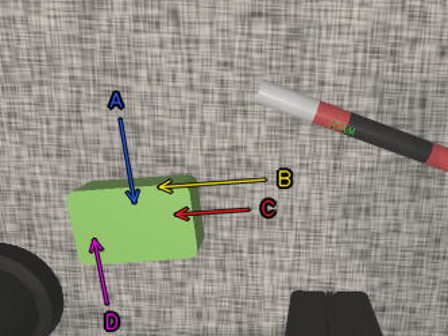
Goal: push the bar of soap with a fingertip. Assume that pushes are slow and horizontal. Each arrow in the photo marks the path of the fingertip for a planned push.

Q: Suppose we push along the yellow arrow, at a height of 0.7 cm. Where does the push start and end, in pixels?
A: From (265, 179) to (159, 187)

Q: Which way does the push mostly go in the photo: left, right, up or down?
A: left

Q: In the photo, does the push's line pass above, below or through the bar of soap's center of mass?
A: Above it

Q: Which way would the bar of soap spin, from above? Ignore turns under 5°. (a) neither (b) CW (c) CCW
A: c
